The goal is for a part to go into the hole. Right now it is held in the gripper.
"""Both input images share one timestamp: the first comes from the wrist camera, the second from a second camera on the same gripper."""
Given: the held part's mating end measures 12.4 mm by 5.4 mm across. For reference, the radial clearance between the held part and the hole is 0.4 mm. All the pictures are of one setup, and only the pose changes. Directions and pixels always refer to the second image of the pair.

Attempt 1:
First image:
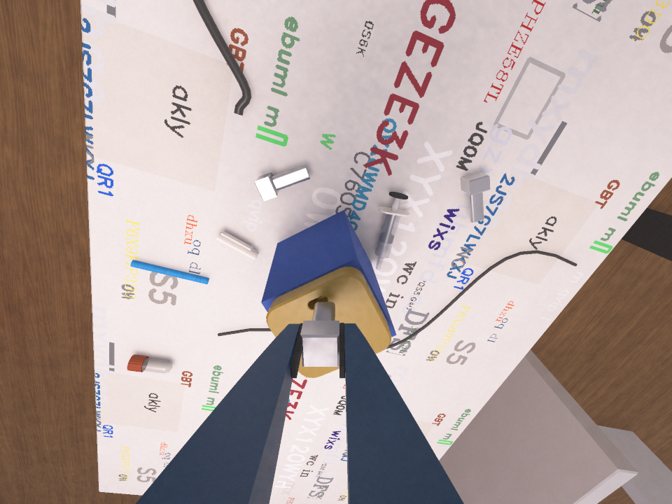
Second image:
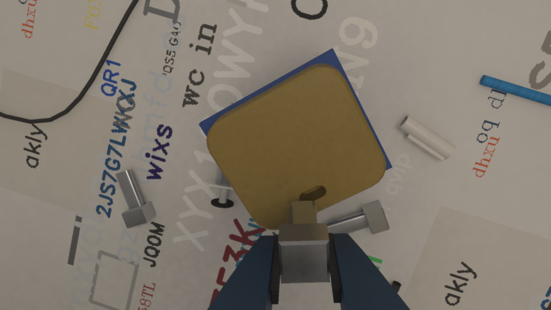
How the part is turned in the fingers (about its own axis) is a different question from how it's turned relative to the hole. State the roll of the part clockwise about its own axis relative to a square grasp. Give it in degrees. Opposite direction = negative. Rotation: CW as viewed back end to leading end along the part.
0

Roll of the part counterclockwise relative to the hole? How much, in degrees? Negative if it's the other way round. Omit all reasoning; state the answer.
-26

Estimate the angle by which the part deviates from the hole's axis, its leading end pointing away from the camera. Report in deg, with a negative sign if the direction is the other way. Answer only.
0

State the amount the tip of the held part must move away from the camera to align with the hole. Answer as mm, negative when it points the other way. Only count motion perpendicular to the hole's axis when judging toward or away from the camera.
-1.7

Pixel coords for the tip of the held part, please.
(302, 206)

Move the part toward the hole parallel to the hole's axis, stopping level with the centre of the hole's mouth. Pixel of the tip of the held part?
(302, 199)

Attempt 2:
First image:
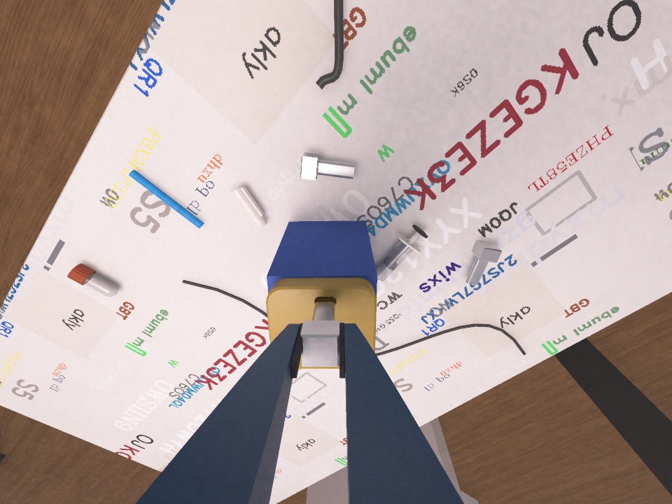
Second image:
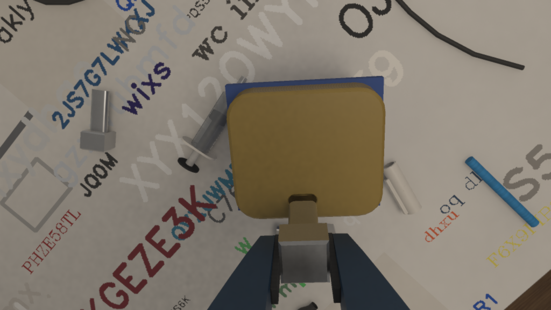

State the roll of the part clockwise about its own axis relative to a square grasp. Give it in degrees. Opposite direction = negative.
0

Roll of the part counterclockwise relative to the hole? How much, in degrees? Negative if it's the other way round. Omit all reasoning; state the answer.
0

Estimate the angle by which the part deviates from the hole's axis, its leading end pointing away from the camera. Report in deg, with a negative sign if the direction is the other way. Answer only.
0

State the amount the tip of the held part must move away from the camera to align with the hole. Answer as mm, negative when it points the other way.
0.0

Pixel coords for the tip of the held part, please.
(302, 206)

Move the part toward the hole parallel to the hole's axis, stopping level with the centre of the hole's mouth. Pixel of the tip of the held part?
(302, 200)

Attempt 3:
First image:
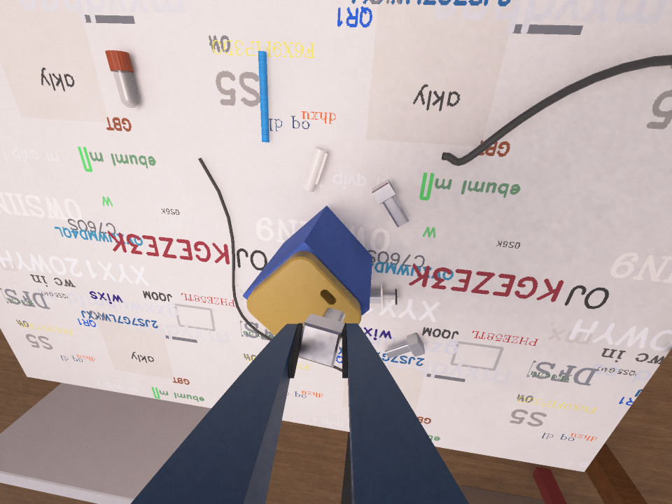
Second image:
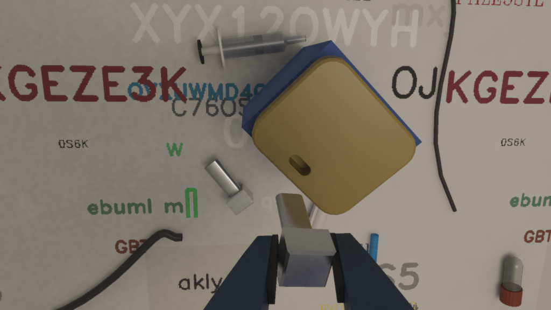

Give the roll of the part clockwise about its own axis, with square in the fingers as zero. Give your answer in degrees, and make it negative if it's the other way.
13

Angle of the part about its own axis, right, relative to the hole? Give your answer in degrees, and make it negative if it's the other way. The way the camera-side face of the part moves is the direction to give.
-37

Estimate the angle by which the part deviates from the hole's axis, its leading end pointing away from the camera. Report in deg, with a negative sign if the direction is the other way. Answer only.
-10

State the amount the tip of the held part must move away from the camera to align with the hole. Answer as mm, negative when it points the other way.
-4.2

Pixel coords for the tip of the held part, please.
(289, 198)

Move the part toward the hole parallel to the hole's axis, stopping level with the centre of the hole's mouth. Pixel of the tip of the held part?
(290, 173)

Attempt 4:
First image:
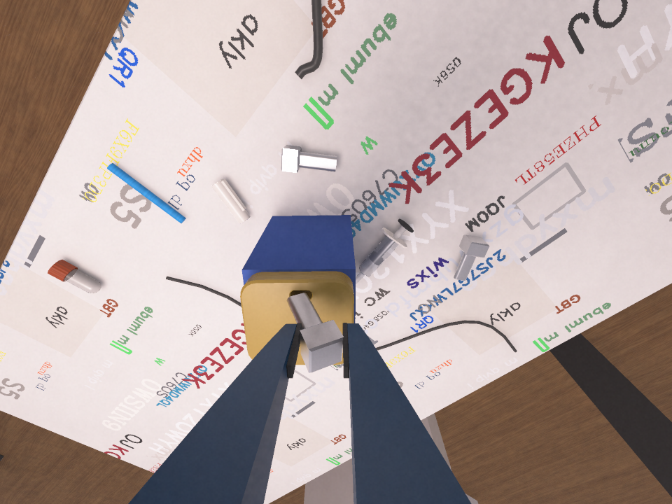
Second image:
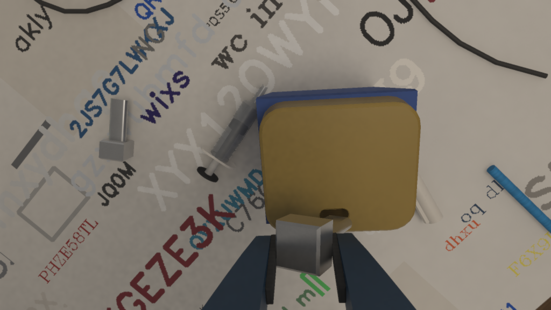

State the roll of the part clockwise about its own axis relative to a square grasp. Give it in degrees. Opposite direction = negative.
4

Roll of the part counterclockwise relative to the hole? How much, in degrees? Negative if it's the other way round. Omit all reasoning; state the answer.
0

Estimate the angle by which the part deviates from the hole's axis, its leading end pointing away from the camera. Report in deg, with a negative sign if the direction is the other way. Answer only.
21

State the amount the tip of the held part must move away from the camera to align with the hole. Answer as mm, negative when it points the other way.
-1.0

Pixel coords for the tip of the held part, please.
(338, 222)

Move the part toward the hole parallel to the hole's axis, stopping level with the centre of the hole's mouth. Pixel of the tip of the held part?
(337, 216)

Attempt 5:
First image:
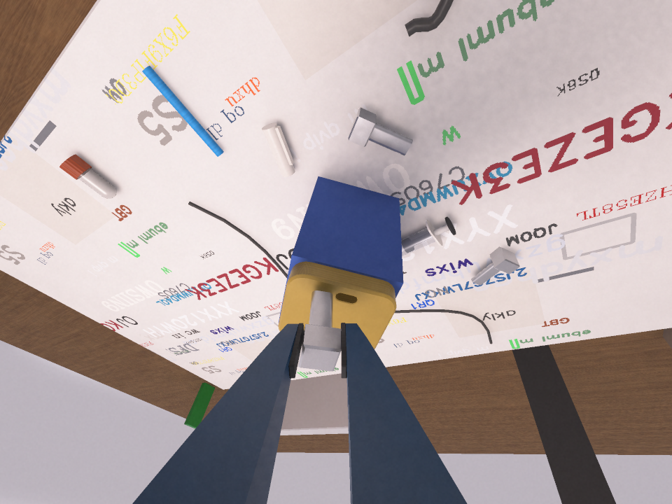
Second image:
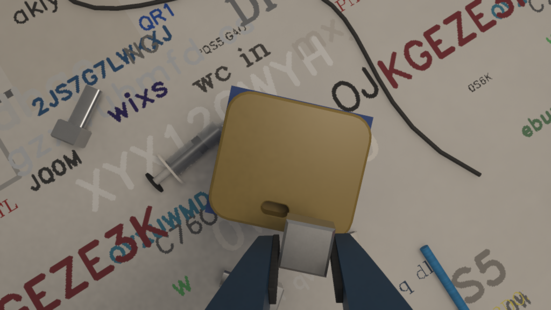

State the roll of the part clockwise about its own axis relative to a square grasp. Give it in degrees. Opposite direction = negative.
13

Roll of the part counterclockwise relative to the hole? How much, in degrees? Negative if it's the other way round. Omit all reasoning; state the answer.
2

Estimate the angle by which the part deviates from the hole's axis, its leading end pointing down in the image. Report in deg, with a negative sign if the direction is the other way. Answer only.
1

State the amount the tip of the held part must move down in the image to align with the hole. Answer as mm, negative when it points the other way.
-5.1

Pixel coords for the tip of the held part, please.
(306, 222)

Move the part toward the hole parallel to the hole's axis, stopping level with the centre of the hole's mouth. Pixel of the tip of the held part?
(305, 220)
